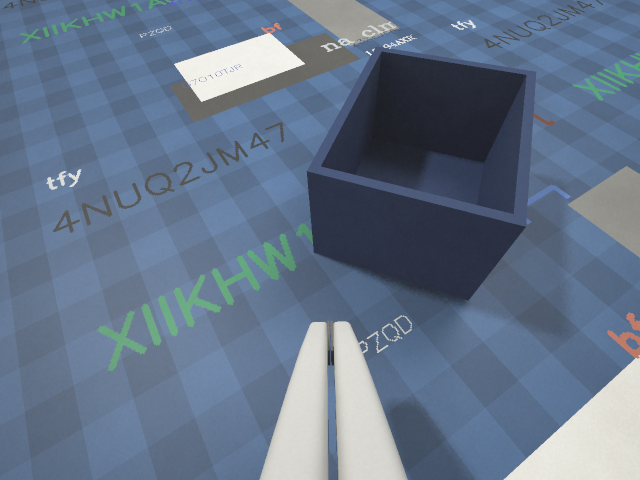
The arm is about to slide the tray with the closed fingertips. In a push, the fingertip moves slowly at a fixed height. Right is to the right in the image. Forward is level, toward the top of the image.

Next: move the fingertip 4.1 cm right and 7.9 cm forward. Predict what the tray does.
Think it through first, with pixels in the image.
The push goes from (330, 327) to (422, 149).
In the image, it goes mostly up.
The center of mass is at (417, 174). Projected to the push's height, it's at (427, 140).
The push's line passes through the center of mass.
Pushing up, through the center of mass, slides it with almost no turn.
Answer: It slides along with almost no turn.
